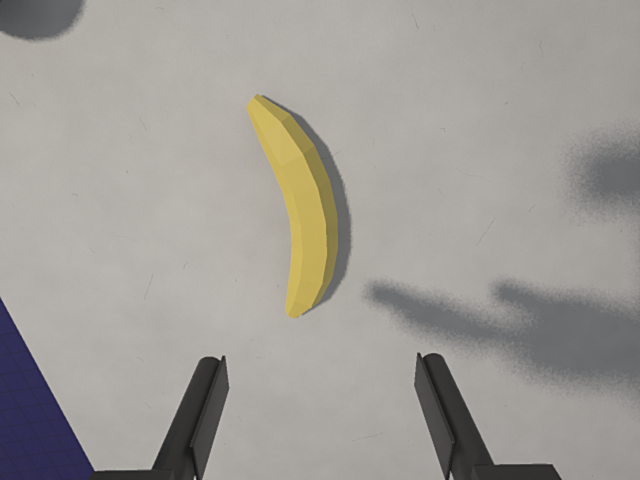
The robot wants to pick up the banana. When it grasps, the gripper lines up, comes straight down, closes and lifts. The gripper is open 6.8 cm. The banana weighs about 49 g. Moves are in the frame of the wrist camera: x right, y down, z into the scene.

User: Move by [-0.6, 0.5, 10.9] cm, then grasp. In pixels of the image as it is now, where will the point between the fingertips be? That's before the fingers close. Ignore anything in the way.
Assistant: [311, 320]

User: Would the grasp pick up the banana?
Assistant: No
